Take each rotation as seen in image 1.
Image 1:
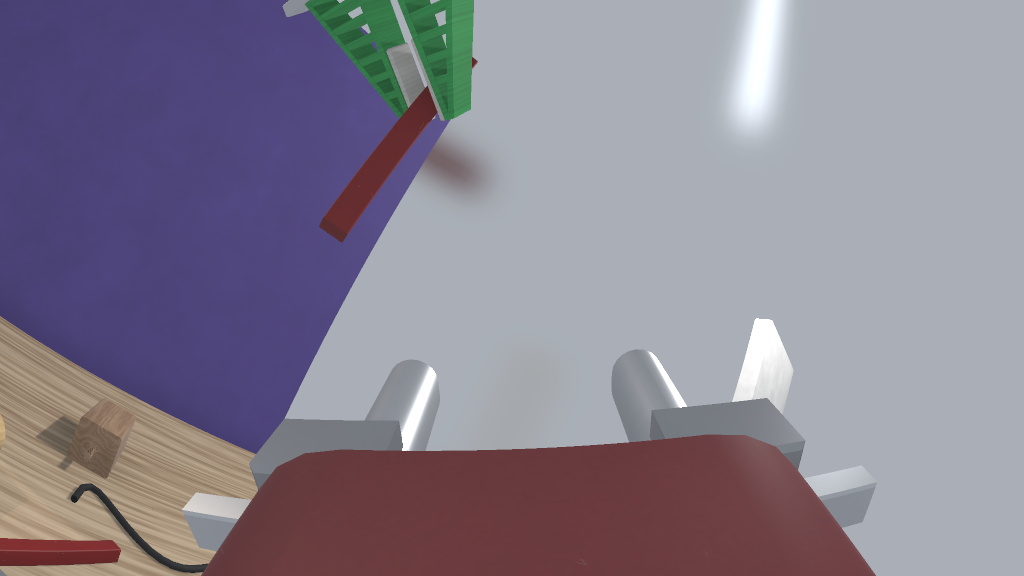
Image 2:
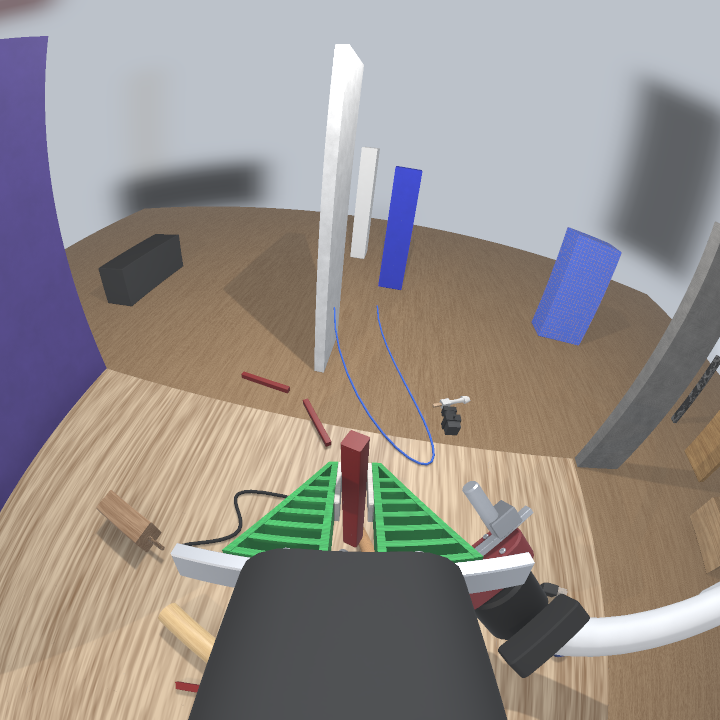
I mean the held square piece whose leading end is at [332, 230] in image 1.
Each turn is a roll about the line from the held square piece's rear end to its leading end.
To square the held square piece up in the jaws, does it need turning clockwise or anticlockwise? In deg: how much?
clockwise, 27 deg
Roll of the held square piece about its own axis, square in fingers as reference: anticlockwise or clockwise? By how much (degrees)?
anticlockwise, 27 deg
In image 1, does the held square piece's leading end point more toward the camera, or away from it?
toward
